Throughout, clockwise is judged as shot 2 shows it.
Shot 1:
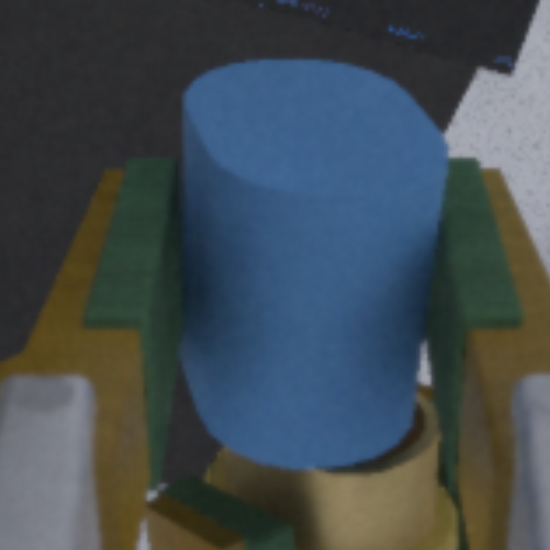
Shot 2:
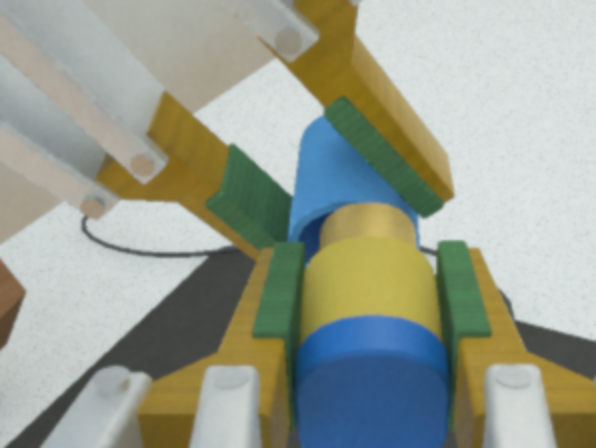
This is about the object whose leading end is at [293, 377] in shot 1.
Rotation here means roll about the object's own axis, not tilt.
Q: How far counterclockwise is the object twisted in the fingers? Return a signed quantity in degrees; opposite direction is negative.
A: -16.0
